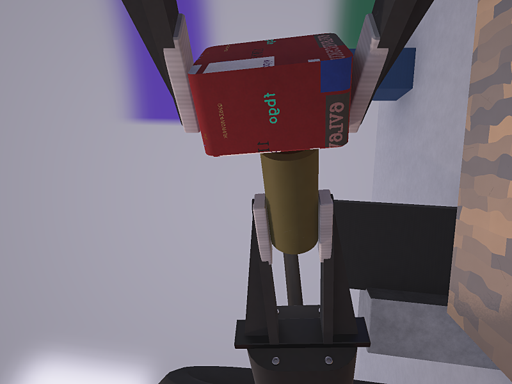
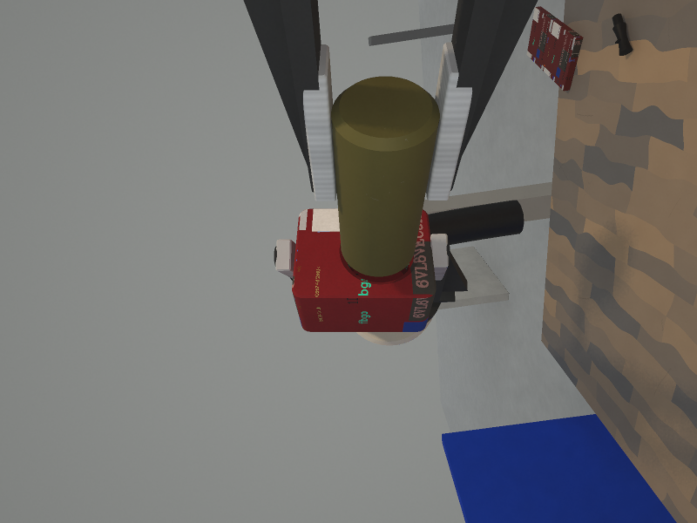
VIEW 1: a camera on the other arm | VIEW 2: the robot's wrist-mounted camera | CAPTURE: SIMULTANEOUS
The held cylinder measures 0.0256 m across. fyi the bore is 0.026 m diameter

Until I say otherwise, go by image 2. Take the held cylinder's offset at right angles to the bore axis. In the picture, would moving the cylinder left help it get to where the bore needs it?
No
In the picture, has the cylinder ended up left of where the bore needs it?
Yes
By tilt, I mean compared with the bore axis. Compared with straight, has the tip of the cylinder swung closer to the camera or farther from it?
farther
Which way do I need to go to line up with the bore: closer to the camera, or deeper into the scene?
Deeper into the scene.
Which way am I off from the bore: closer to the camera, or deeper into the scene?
Closer to the camera.
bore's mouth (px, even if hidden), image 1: [290, 127]
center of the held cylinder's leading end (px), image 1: [288, 141]
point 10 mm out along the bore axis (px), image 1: [291, 149]
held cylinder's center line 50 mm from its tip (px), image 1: [293, 225]
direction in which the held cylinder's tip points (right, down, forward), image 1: [-0.12, -0.79, -0.60]
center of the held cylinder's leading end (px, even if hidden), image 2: [377, 247]
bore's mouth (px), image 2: [379, 249]
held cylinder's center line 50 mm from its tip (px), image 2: [383, 137]
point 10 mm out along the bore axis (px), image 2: [380, 233]
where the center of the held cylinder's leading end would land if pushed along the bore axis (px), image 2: [376, 261]
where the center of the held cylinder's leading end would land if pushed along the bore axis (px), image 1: [287, 121]
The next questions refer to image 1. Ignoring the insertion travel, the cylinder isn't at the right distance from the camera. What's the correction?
Bring it closer to the camera.
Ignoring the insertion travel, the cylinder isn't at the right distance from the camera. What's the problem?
It's too far from the camera.
